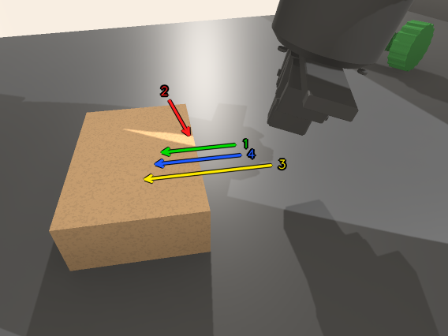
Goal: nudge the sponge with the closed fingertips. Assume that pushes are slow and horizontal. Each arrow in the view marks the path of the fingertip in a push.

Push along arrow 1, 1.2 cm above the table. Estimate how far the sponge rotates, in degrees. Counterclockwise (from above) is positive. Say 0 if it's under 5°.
19
